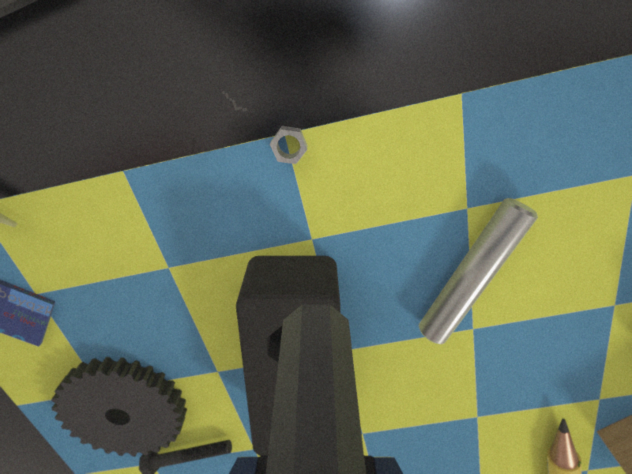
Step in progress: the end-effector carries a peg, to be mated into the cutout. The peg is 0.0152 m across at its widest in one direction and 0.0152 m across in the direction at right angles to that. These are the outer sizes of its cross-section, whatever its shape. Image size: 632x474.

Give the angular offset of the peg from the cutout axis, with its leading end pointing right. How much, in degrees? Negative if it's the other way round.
0
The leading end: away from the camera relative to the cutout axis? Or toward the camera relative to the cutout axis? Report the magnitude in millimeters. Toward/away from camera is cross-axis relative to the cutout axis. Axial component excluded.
Toward, 27.9 mm
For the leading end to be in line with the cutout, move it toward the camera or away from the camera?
Away
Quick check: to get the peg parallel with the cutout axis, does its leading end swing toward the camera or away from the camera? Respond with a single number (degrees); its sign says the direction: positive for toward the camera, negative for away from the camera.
0
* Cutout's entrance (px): (294, 346)
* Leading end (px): (316, 330)
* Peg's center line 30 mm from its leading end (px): (316, 450)
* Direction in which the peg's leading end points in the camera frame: [0.00, -0.47, 0.89]
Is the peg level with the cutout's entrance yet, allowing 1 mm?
No
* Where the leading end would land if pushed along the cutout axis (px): (316, 275)
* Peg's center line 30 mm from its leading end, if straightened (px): (316, 450)
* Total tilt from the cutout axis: 0°
